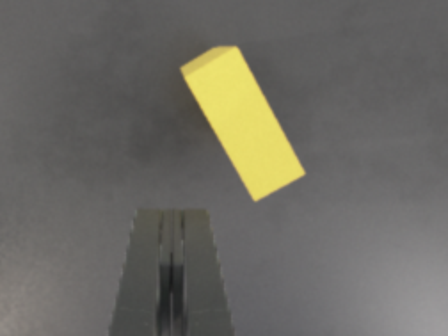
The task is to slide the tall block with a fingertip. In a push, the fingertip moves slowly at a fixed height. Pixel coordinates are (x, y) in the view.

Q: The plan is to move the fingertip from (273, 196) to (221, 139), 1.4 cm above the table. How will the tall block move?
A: It slides, and turns clockwise by about 35° (seen from above).
